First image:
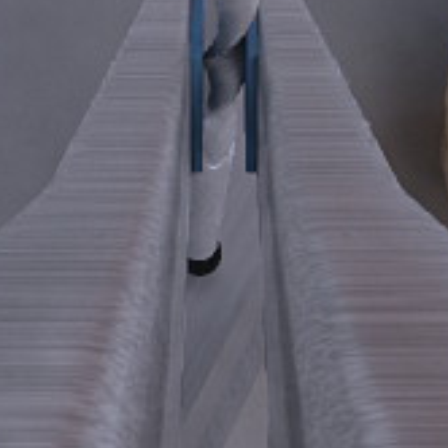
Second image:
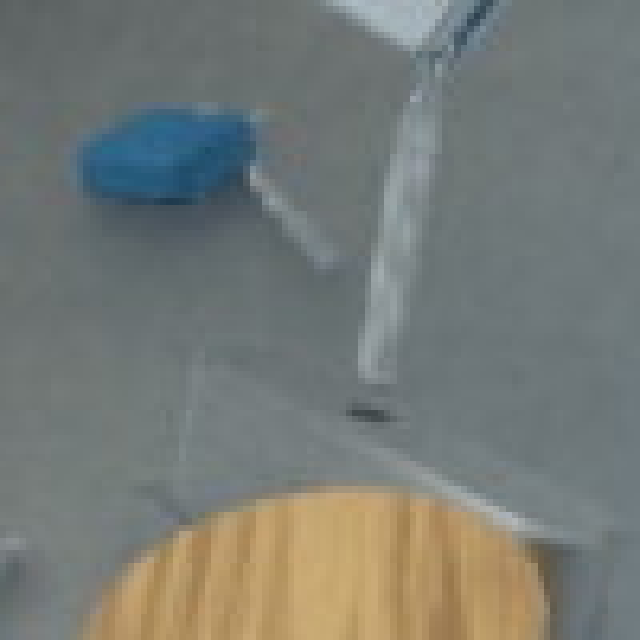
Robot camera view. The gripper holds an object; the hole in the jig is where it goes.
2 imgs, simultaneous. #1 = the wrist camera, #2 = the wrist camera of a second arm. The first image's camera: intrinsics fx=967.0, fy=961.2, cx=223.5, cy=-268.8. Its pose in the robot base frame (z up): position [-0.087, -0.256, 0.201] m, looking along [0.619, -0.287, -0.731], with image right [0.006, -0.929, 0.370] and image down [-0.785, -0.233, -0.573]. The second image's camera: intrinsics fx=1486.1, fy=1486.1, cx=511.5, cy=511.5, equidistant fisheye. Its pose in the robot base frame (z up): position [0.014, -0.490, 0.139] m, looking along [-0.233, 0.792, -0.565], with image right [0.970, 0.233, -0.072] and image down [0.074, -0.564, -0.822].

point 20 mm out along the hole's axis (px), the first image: (200, 196)
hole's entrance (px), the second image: (370, 414)
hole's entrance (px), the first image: (200, 252)
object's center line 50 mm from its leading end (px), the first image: (220, 86)
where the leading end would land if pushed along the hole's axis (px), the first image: (198, 254)

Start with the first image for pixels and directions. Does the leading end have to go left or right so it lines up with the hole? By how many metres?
0.000 m

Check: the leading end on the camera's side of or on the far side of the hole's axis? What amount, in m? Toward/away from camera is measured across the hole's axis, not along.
0.000 m
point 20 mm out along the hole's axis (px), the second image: (399, 279)
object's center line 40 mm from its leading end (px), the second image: (423, 104)

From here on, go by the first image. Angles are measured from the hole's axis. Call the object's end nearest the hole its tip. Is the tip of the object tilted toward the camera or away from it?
away
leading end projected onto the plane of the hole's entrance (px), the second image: (369, 413)
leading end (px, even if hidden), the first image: (198, 242)
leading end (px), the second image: (376, 381)

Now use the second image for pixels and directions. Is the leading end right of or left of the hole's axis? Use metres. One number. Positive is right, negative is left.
0.000
